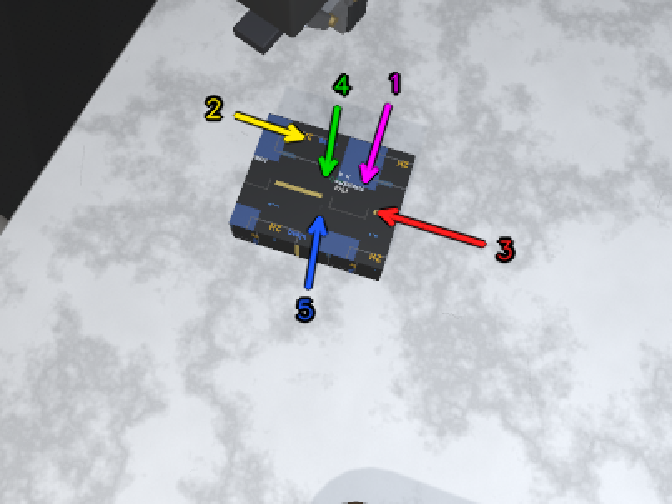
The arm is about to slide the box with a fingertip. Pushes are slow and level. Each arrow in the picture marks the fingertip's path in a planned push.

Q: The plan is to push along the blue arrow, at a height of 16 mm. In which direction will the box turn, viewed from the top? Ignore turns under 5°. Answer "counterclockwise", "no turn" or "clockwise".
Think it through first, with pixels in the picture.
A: The push goes from [308, 287] to [319, 219].
In the picture, it goes mostly up.
The center of mass is at [323, 196].
The push's line passes through the center of mass.
Pushing up, through the center of mass, slides it with almost no turn.
Answer: no turn
